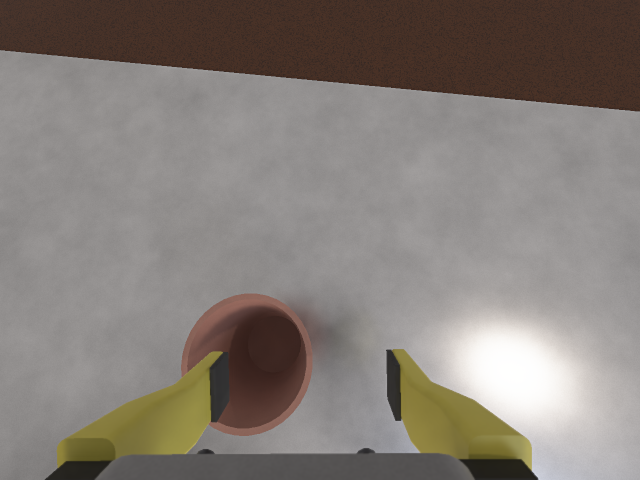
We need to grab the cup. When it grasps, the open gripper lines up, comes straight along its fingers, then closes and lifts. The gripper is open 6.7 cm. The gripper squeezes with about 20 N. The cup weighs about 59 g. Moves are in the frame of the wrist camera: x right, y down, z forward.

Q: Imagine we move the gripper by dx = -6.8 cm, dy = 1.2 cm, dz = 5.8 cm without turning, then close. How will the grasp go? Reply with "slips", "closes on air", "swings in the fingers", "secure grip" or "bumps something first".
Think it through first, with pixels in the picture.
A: Open fingertips: [152, 349] and [257, 348]
Their height above the table: 6.9 cm
Way in: clear.
The fingers overlap it by 2.1 cm from their tips.
Width at the pads: 0.7 cm
Once gripped, the pads press on it about 10° from head-on.
Weight: about 59 g
Center of mass: [264, 349]
The pads can hold that.
Answer: secure grip

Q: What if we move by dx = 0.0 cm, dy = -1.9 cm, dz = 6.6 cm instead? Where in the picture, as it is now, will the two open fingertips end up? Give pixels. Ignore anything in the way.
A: [261, 299] and [362, 297]

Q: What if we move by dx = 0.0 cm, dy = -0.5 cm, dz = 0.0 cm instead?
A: [229, 364] and [386, 362]

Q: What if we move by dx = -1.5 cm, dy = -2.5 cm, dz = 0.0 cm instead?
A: [193, 318] and [350, 315]

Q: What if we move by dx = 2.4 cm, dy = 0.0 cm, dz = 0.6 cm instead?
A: [286, 369] and [436, 367]

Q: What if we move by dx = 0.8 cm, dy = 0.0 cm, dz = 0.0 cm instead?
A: [247, 375] and [405, 373]

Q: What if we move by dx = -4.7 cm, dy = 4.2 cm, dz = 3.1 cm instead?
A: [161, 426] and [284, 425]

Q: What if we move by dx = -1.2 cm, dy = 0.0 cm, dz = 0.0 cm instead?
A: [200, 375] and [357, 373]
